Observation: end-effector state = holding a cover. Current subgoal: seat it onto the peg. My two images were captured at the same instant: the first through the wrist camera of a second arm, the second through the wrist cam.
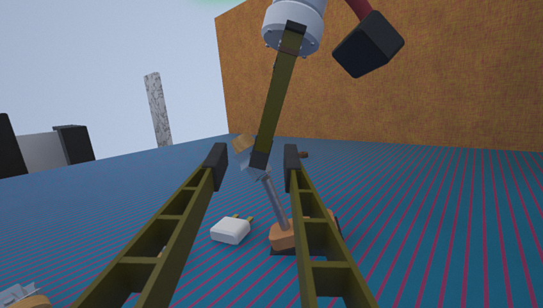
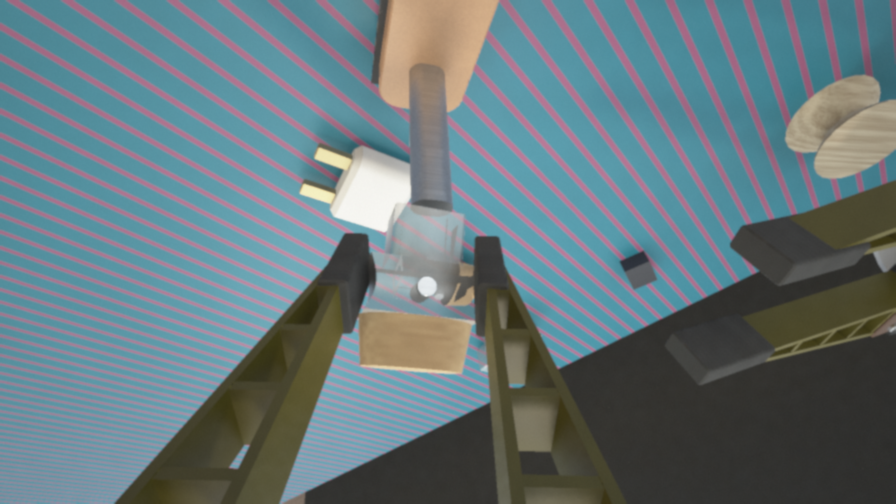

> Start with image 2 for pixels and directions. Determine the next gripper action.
Swing the cover's tail end 7° to the right and 9° nearer to the camera, pivoting on its leading end. Move the cover 2.1 mm to the right and 1.1 mm nearer to the camera. Then slide it straight on.

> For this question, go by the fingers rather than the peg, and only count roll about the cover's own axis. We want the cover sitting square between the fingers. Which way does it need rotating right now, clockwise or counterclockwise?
It needs rotating counterclockwise, by 16°.
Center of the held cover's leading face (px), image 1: [263, 175]
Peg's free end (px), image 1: [265, 178]
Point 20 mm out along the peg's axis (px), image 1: [258, 160]
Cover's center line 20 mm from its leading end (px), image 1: [253, 159]
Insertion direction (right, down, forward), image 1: [0.36, 0.91, 0.18]
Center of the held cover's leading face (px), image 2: [425, 217]
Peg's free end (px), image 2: [431, 208]
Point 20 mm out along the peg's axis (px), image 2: [433, 265]
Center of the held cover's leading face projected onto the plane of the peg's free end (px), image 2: [425, 210]
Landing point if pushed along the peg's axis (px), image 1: [264, 178]

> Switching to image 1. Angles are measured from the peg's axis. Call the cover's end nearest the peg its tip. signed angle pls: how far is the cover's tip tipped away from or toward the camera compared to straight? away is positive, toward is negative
-7°

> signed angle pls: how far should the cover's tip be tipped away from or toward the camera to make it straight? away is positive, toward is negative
+7°

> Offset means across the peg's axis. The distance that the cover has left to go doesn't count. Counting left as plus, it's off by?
1.0 mm
